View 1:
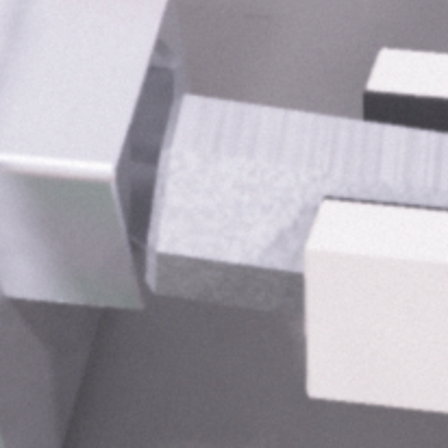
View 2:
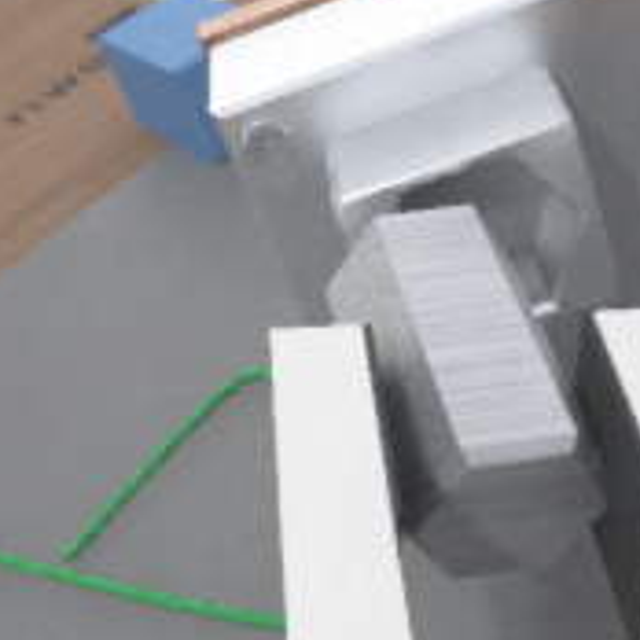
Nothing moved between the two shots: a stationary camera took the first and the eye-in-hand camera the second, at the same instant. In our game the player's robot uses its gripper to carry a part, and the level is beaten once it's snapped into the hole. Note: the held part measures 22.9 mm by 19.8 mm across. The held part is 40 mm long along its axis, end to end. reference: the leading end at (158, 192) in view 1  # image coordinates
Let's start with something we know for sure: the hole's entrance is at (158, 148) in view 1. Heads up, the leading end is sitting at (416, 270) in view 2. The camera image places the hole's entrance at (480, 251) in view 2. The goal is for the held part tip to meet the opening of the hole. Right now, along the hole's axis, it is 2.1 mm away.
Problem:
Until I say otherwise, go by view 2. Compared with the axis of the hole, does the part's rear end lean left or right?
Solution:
Right
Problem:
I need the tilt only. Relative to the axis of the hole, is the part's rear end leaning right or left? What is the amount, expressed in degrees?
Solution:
5 deg right
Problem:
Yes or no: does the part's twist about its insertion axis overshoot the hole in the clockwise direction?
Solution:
Yes
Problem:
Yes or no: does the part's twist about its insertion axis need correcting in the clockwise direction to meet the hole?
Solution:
No
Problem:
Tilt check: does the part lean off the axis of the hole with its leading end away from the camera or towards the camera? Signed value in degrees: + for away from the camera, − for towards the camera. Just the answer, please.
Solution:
-10
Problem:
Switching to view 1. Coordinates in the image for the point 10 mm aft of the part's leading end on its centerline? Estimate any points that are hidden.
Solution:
(246, 205)
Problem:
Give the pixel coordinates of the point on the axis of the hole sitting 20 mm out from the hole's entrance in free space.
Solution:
(327, 164)
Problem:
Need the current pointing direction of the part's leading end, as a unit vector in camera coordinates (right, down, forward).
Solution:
[-0.99, -0.15, -0.03]
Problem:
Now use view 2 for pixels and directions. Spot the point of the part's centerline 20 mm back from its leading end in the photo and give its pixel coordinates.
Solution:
(461, 384)
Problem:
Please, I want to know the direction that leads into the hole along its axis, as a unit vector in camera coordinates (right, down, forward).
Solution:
[-0.02, -0.58, 0.81]
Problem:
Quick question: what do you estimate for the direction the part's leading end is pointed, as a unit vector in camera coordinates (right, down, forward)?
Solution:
[-0.16, -0.69, 0.71]
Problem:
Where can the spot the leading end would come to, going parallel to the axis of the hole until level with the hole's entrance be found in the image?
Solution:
(414, 261)
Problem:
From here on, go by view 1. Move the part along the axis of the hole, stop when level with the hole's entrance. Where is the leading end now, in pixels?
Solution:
(140, 191)
